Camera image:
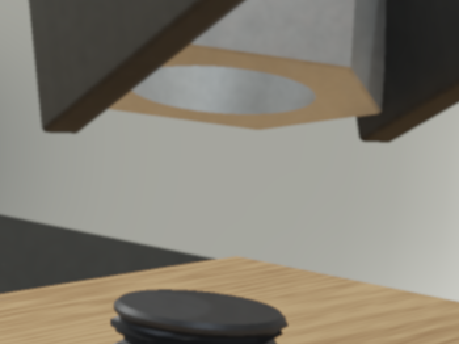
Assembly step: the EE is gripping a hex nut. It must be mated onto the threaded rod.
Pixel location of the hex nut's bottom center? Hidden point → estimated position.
(220, 91)
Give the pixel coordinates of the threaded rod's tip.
(200, 306)
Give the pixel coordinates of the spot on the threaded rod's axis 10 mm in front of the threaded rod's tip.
(208, 217)
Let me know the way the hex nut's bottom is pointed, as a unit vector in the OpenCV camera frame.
[-0.10, 0.97, -0.21]
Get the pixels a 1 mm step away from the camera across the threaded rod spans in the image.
1.7
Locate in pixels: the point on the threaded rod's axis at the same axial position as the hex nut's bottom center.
(219, 91)
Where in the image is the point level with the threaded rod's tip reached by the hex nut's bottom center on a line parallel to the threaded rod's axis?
(201, 305)
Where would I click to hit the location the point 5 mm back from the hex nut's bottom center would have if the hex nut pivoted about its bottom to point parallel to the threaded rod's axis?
(224, 45)
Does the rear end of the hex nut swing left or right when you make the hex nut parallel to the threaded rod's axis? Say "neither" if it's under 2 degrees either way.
neither
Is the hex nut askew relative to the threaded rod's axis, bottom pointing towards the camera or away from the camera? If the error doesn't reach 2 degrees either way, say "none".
towards
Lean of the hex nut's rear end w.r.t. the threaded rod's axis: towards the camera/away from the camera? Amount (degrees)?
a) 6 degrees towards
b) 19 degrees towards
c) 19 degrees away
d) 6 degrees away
c
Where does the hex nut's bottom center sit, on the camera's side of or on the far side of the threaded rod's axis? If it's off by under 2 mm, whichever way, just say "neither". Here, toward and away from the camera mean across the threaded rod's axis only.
neither
